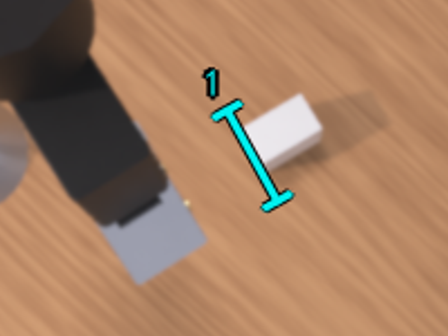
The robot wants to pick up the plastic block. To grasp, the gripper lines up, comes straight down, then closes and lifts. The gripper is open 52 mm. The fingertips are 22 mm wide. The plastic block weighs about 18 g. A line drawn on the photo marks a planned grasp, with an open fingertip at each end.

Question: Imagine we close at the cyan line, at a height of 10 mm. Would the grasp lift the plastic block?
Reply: Yes.
